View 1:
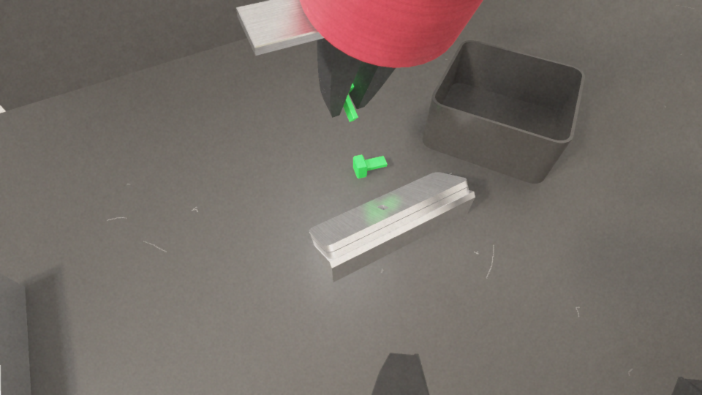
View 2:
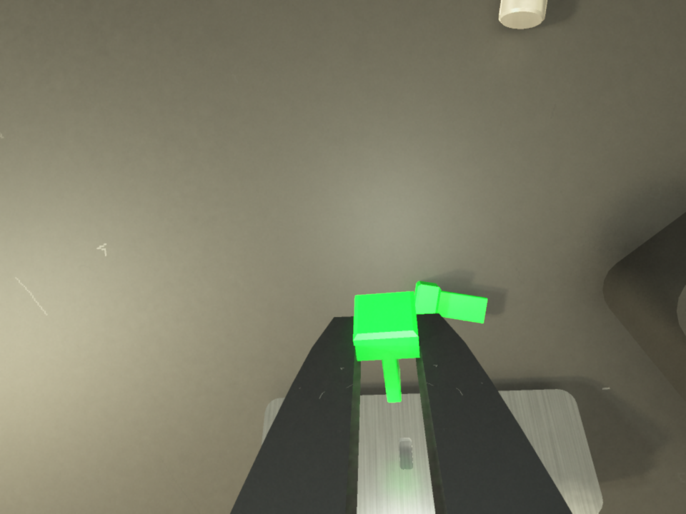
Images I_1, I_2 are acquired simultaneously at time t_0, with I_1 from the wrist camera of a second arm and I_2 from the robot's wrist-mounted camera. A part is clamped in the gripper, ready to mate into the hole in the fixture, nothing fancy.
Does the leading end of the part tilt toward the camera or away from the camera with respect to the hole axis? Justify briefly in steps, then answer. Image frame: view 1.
If it were straight, the part would be seen about 83° from end-on
It's seen about 96° from end-on
Its tail end leans 96 - 83 = 13° away from the camera, so its leading end points toward the camera
=> Toward
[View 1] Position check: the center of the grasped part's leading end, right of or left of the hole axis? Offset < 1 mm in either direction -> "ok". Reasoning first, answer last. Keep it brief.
Leading end at [353, 119], hole at [382, 207]
Gap along the axis ≈ 71.1 mm
Pushed straight in, it lands at [380, 208]
Its miss has a component of 2.4 px left
Scale that way ≈ 1.29 px/mm
Offset = 2.4 / 1.29 = 1.9 mm
=> Left
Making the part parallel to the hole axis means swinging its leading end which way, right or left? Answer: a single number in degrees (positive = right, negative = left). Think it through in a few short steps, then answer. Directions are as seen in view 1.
Leading end at [353, 119]
10 mm back along its center line: [348, 106]
If it were straight, that would be at [349, 105]
The difference has a component of 1.7 px left
At about 1.41 px/mm, that's 1.7 / 1.41 = 1.2 mm
Its tail end leans asin(1.2 / 10) = 7° that way, so its leading end points right
=> -7
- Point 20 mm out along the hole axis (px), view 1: [375, 183]
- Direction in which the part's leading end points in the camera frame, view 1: [0.41, 0.91, 0.08]
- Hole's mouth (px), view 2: [405, 453]
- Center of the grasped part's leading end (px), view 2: [393, 385]
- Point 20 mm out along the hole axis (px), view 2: [404, 439]
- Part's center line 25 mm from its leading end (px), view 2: [385, 321]
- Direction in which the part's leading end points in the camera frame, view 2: [0.14, 0.77, 0.63]
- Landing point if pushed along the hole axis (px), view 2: [400, 452]
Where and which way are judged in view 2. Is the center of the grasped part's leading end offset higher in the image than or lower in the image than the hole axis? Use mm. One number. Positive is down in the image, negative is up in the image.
-0.5
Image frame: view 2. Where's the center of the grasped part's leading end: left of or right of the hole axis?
Left
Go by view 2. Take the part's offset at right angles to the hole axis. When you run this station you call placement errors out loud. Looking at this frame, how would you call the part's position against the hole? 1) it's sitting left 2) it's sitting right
1
